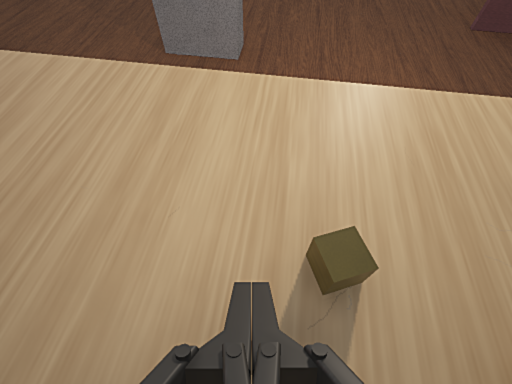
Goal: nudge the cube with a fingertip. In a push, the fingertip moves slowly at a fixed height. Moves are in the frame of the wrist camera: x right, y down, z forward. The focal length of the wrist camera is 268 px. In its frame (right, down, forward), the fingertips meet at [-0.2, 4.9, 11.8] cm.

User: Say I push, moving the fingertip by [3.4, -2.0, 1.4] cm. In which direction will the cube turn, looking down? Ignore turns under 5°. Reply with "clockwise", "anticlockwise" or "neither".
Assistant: clockwise
